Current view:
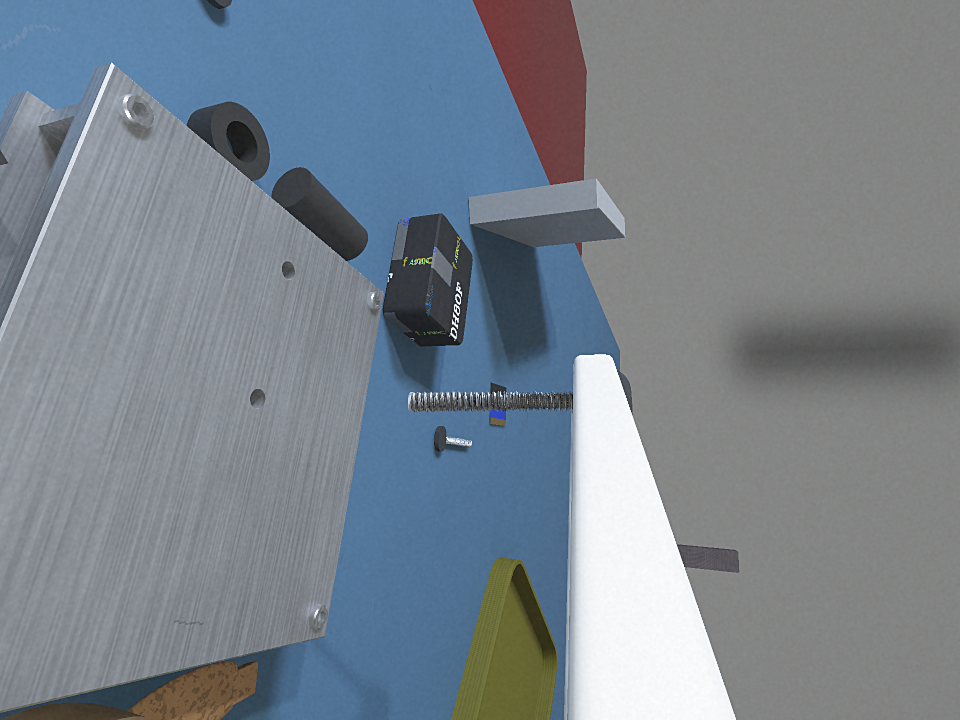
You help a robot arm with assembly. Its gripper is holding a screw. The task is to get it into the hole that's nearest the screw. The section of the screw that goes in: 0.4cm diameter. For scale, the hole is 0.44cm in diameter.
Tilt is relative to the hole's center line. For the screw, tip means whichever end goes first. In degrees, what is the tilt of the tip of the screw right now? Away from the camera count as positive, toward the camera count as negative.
-16°

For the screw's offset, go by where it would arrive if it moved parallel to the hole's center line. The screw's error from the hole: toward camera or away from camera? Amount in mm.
Toward camera, 1 mm.

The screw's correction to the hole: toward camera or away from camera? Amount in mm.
Away from camera, 1 mm.

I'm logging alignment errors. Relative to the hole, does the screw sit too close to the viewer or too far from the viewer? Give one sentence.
It sits too close to the viewer.
